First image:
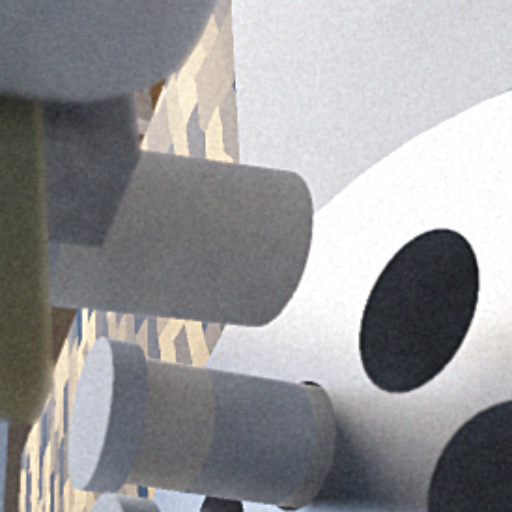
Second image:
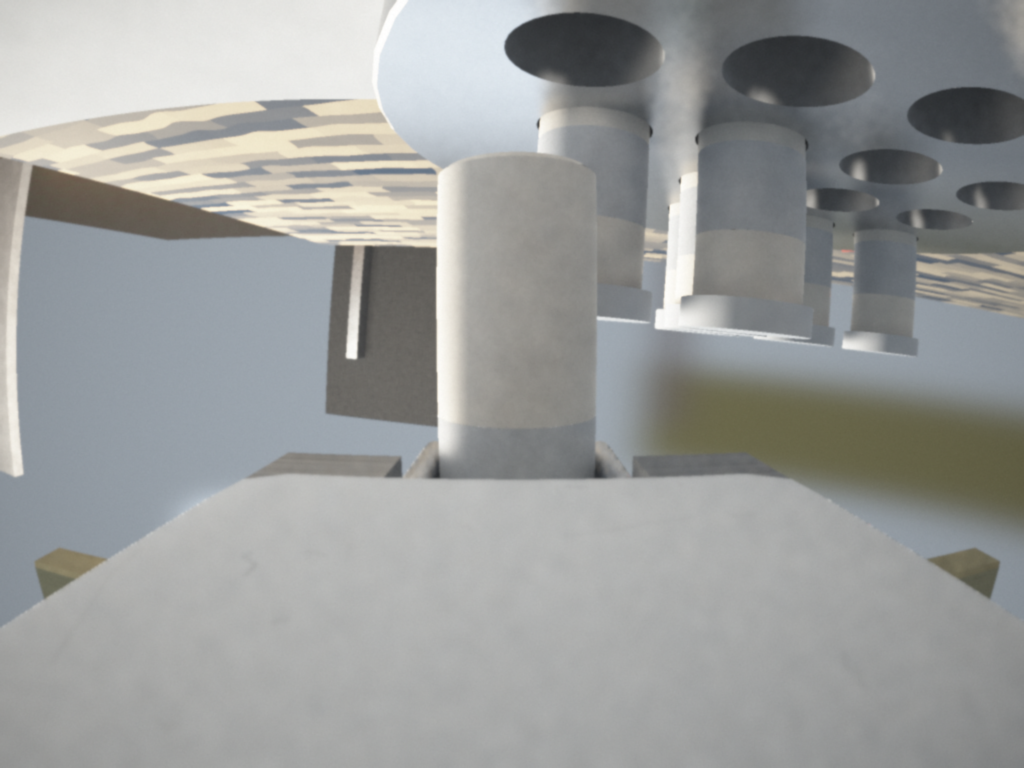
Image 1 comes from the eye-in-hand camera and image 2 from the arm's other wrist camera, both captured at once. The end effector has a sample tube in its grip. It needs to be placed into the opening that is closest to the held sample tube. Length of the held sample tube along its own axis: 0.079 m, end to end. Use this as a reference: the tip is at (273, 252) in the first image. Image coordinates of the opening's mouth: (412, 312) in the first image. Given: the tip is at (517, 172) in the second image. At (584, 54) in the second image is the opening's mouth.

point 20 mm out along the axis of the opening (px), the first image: (298, 290)
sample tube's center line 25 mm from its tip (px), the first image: (131, 234)
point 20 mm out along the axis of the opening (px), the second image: (578, 161)
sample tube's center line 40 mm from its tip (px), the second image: (517, 419)
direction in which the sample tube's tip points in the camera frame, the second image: [0.00, -0.99, -0.10]
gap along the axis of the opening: 22.1 mm
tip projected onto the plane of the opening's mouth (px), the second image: (527, 54)
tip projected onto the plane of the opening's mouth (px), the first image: (393, 275)
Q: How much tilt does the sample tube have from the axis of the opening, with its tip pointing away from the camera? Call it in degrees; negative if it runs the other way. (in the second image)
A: -1
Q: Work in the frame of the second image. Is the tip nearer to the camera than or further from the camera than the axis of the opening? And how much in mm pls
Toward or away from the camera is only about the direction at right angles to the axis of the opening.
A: further, 1.7 mm
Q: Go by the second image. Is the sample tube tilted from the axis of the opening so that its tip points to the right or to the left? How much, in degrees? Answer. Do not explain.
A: left, 4°
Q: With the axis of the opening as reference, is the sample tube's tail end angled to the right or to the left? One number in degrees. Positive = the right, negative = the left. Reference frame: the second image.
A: 4
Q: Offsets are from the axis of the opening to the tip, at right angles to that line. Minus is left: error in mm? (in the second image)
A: -9.6 mm
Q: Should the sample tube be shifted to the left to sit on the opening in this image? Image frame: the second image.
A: No
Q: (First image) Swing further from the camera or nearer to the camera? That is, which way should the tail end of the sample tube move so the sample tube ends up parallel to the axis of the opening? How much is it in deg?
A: further, 3°
